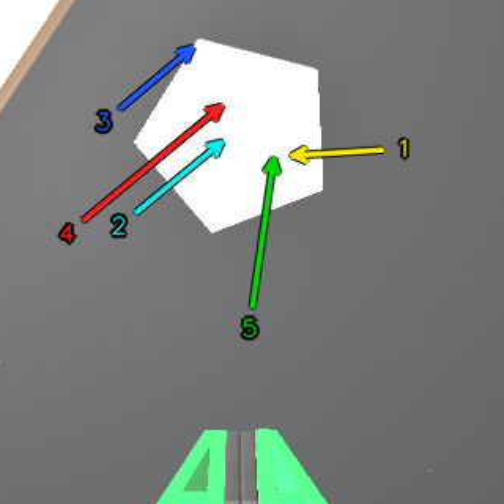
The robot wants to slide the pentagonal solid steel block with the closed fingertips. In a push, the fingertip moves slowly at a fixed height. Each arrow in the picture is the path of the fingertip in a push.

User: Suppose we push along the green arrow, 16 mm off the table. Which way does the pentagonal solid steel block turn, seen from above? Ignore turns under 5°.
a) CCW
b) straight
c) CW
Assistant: a
